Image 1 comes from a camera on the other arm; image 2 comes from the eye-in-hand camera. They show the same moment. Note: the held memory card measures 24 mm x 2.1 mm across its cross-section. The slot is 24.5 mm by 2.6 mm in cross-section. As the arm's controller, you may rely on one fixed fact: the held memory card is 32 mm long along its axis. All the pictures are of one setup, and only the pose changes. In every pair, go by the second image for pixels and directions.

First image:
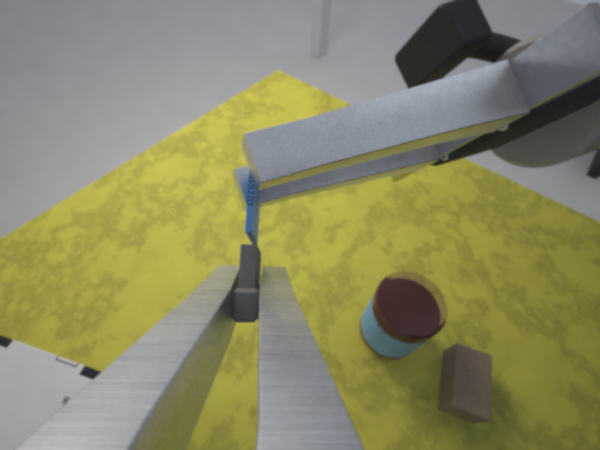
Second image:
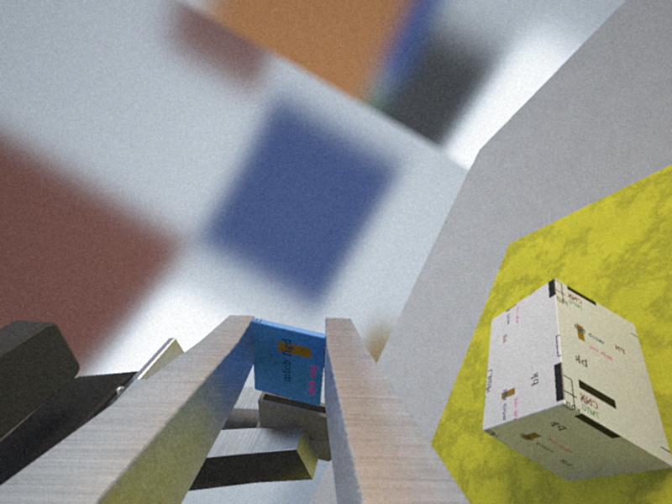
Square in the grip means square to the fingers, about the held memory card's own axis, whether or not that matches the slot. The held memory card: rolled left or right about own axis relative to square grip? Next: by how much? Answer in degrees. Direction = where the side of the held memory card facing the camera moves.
Left, 14°
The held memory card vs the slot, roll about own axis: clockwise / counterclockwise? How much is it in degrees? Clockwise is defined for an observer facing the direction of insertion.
Clockwise, 1°
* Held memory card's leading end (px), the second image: (287, 395)
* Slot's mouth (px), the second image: (295, 403)

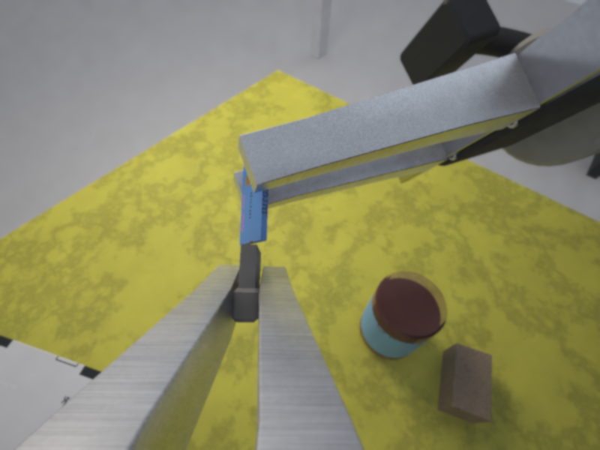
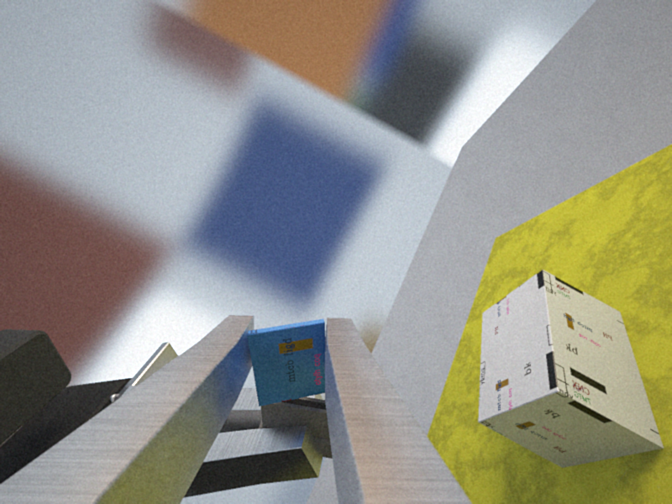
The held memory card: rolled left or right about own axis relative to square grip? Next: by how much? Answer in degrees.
Right, 13°
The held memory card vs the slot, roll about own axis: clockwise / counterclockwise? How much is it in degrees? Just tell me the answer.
Counterclockwise, 23°
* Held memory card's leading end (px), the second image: (293, 397)
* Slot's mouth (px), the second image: (298, 401)

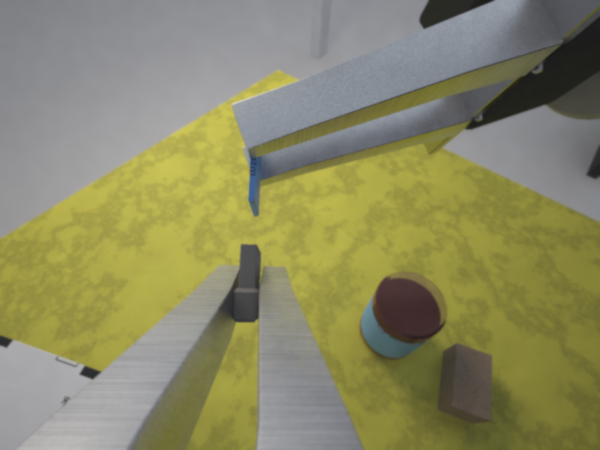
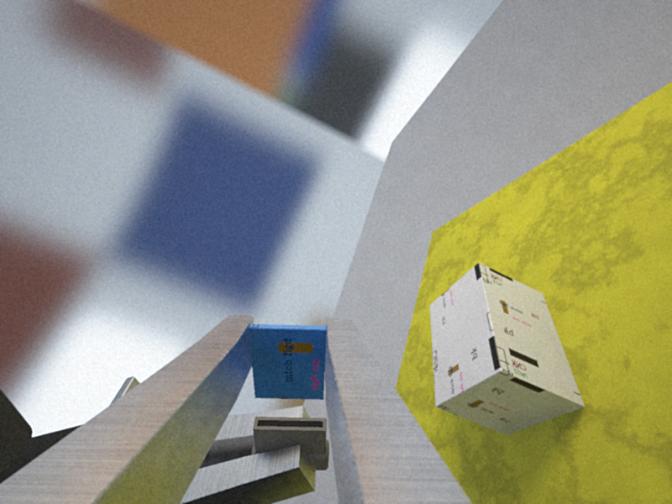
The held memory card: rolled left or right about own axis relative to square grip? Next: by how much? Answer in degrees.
0°
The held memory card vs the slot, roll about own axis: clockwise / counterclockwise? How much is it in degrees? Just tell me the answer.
0°
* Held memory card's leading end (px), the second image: (289, 396)
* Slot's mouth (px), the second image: (290, 423)
